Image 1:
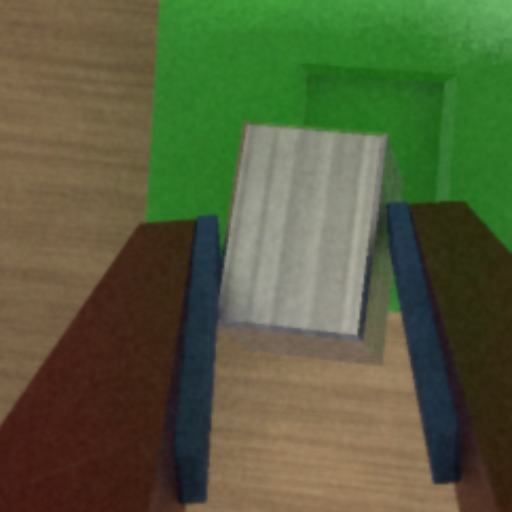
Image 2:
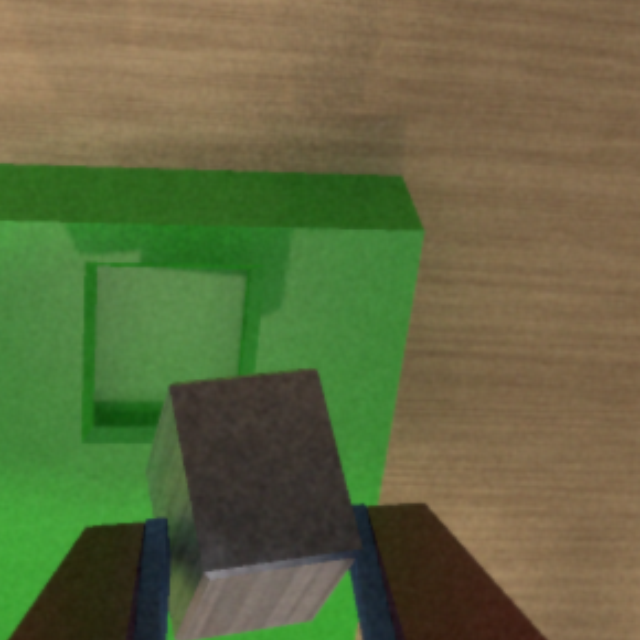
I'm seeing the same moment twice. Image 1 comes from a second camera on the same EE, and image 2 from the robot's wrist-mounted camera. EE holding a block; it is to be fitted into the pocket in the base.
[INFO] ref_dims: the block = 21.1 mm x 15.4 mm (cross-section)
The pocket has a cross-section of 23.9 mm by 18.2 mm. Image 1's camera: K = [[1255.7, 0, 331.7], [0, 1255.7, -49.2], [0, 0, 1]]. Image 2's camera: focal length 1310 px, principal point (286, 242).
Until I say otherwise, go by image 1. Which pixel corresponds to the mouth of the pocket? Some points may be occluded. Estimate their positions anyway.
(369, 169)
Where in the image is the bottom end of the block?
(327, 264)
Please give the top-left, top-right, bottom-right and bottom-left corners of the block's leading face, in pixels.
(280, 174), (397, 185), (378, 361), (254, 346)
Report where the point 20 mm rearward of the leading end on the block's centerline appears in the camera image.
(300, 225)
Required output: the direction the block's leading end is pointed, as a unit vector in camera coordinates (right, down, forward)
[0.13, 0.42, 0.90]
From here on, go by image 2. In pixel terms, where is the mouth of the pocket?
(170, 357)
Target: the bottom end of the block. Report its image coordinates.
(226, 417)
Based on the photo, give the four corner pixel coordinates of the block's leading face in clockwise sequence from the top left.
(172, 382), (309, 367), (272, 447), (150, 463)
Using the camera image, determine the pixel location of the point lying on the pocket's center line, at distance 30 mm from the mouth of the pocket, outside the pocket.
(182, 528)
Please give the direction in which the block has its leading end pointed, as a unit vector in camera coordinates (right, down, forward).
[-0.21, -0.84, 0.50]
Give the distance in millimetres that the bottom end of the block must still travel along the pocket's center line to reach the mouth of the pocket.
20 mm
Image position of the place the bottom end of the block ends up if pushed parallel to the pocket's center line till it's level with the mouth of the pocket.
(213, 311)
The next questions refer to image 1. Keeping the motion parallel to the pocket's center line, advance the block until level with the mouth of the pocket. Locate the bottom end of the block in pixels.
(329, 218)
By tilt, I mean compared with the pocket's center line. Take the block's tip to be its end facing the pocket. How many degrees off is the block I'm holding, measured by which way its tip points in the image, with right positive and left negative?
7.1°
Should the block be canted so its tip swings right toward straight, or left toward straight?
Left
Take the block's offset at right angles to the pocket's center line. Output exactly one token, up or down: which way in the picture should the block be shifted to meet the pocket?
up
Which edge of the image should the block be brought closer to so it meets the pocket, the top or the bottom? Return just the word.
top
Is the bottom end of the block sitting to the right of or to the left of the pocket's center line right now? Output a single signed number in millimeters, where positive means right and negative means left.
-5
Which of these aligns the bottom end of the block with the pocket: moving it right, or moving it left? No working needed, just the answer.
right
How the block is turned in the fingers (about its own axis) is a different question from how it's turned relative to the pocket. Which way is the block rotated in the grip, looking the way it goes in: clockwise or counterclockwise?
clockwise
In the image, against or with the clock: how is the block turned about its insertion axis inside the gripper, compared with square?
with the clock
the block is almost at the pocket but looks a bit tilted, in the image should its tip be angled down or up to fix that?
its tip should be angled up.
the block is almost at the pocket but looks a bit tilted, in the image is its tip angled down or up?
its tip is angled down.
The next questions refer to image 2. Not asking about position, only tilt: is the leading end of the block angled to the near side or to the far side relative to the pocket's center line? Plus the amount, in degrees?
near side, 28.0 deg
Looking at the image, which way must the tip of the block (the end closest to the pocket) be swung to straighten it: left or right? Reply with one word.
right
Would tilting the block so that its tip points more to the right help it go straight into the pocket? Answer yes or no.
yes
